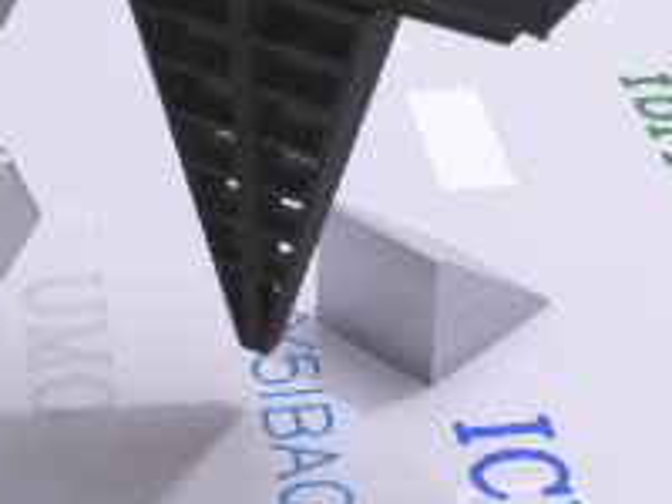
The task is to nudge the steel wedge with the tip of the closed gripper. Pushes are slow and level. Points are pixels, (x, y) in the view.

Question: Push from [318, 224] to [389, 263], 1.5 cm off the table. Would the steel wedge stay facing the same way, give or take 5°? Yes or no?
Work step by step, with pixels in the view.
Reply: In the view, it goes mostly right.
The center of mass is at [418, 284].
The push's line passes through the center of mass.
Pushing right, through the center of mass, slides it with almost no turn.
Answer: Yes
